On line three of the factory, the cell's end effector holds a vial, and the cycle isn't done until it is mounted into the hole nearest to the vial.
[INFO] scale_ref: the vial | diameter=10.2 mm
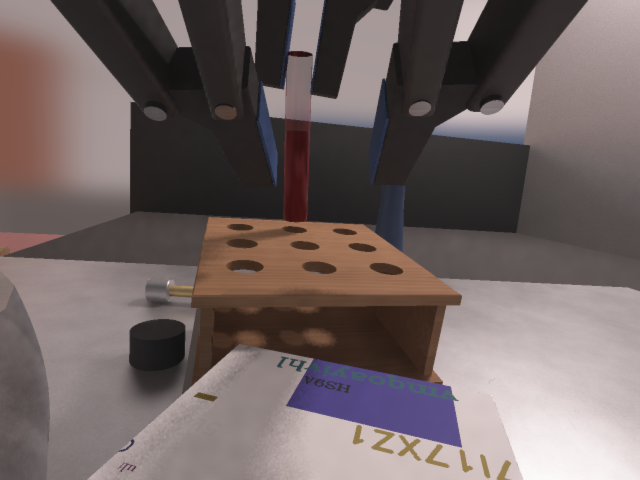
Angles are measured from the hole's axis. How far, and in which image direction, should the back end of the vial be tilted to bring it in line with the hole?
4° to the right
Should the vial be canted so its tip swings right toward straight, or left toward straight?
Left
